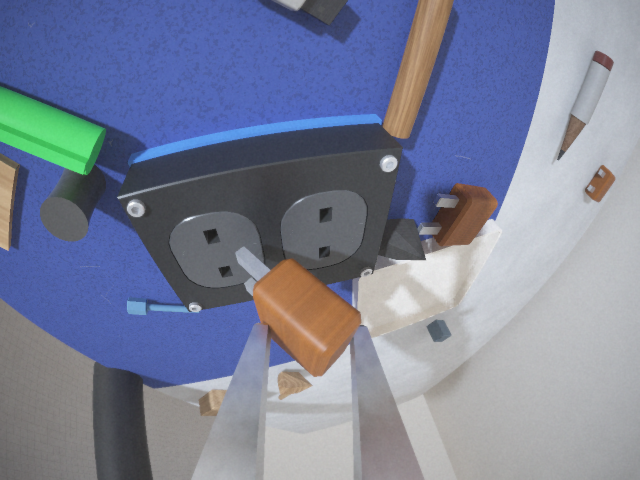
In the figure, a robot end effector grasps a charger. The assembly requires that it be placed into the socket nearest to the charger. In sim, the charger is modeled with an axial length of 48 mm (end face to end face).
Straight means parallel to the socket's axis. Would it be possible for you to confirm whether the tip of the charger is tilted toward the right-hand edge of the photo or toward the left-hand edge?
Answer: It is tilted toward the left-hand edge.
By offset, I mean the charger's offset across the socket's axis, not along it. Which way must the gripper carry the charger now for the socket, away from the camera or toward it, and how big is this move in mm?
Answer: Toward the camera, 1.7 mm.
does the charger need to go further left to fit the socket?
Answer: yes
